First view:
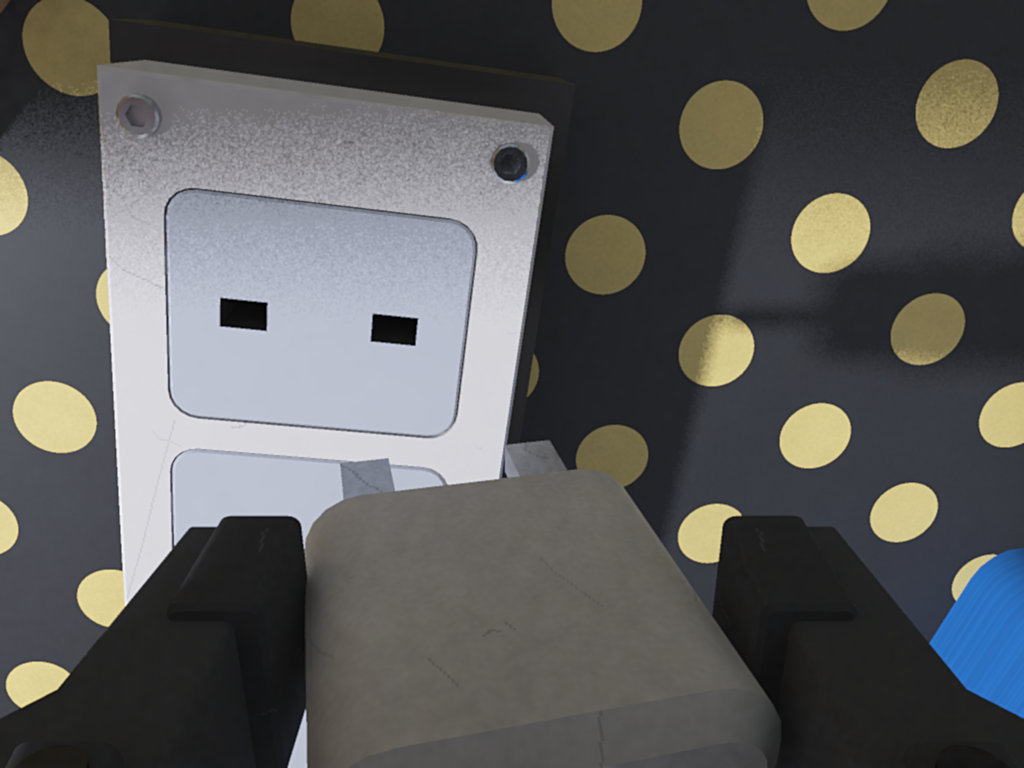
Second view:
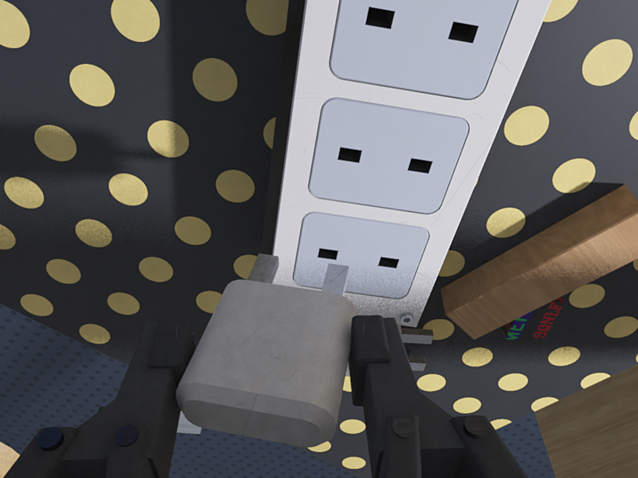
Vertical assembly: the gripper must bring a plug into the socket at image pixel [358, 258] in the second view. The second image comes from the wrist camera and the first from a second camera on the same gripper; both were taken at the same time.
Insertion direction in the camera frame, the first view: [-0.08, -0.39, 0.92]
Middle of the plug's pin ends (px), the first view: (447, 462)

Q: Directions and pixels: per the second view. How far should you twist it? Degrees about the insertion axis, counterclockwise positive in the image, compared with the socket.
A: -8

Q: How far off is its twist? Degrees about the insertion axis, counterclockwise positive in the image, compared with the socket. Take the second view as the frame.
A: +8
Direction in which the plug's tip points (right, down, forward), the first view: [-0.23, -0.40, 0.89]
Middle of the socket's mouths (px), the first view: (319, 322)
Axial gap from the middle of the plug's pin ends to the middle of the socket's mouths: 19.3 mm
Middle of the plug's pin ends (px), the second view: (303, 263)
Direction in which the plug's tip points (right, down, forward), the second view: [0.19, -0.60, 0.77]
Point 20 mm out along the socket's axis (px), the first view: (298, 373)
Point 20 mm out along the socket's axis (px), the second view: (359, 298)
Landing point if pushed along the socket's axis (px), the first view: (446, 403)
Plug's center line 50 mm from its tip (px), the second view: (259, 399)
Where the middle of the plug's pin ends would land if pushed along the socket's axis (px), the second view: (306, 225)

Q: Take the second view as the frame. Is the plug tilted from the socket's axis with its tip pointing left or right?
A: Right

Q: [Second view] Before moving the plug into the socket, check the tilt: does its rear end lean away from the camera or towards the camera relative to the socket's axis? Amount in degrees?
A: Towards, 1°

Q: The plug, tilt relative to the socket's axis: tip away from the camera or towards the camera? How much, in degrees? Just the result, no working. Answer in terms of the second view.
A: Away, 1°

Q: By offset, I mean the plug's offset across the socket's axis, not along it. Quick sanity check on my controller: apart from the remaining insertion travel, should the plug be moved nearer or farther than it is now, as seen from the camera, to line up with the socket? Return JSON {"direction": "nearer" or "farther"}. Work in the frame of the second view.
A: {"direction": "farther"}

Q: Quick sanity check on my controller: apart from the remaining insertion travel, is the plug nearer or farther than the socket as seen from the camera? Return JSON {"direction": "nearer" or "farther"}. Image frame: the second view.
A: {"direction": "nearer"}

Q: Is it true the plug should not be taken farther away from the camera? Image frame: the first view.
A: Yes

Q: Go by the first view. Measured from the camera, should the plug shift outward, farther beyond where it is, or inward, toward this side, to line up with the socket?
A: Inward
